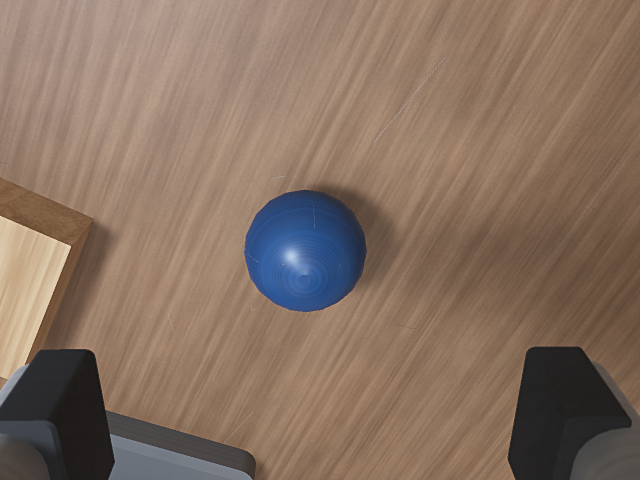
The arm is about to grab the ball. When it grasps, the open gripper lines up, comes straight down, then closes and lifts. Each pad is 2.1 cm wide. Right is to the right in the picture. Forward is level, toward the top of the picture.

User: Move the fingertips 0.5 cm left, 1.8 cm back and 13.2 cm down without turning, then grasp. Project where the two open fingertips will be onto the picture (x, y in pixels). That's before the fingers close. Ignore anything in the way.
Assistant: (209, 207) and (388, 207)

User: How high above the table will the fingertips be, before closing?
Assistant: 3.6 cm

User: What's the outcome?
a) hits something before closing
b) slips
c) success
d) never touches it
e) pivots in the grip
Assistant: b
